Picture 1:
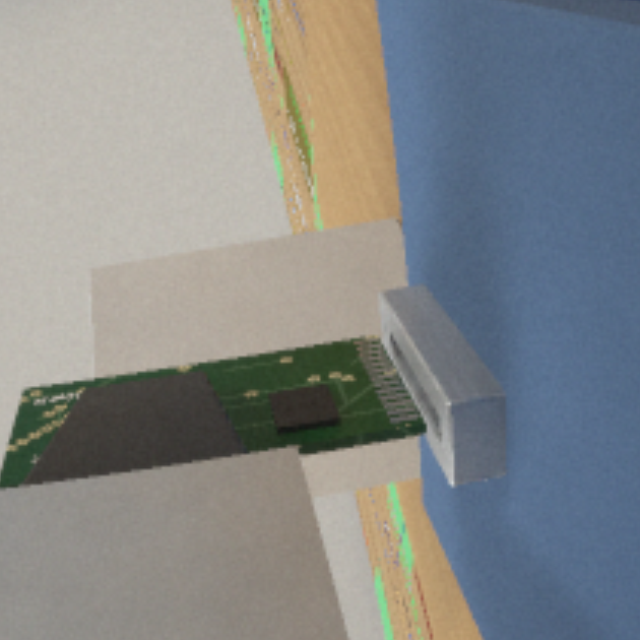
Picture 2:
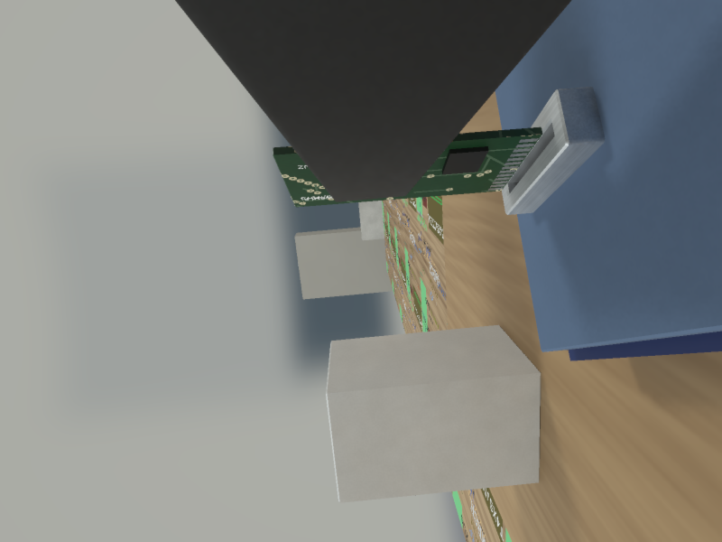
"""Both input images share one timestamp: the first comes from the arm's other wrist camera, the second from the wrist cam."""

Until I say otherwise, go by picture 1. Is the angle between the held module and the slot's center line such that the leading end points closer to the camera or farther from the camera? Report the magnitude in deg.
Farther, 0.2°
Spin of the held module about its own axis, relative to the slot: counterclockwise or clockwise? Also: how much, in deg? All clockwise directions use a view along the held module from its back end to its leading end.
0.0°
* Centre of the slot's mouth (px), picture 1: (411, 379)
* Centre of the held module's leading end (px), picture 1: (400, 379)
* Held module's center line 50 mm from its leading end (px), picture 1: (29, 436)
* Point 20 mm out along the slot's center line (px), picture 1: (263, 405)
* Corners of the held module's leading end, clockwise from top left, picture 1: (377, 334), (426, 422), (426, 434), (378, 344)
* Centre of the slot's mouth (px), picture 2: (526, 162)
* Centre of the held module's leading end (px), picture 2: (519, 163)
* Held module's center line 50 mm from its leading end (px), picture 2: (296, 180)
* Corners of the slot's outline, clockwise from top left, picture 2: (550, 121), (553, 135), (507, 194), (505, 183)
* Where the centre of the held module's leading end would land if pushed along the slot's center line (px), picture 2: (525, 162)
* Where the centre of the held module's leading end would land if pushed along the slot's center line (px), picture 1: (410, 377)
